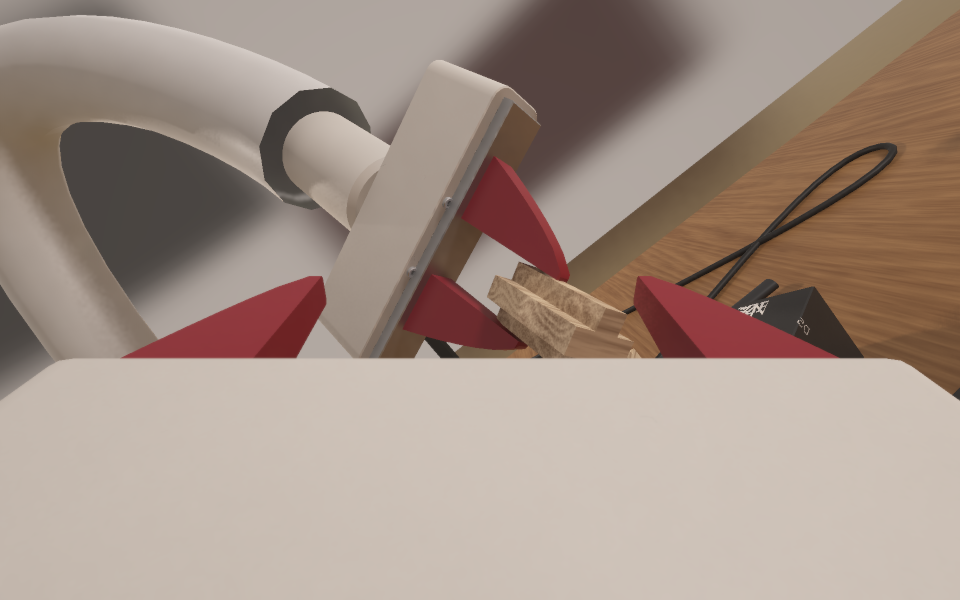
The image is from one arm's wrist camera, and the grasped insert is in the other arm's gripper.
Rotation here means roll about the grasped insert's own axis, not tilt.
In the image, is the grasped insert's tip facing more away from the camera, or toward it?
Toward
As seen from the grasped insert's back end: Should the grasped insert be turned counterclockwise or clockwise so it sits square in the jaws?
Counterclockwise
